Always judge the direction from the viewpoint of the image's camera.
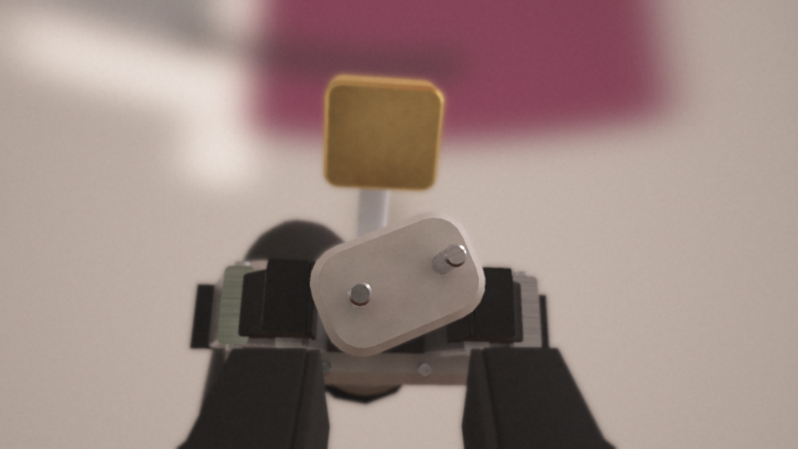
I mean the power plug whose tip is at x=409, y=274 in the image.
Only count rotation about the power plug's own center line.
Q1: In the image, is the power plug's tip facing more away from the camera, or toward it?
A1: Toward
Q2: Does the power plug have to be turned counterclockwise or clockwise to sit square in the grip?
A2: Clockwise
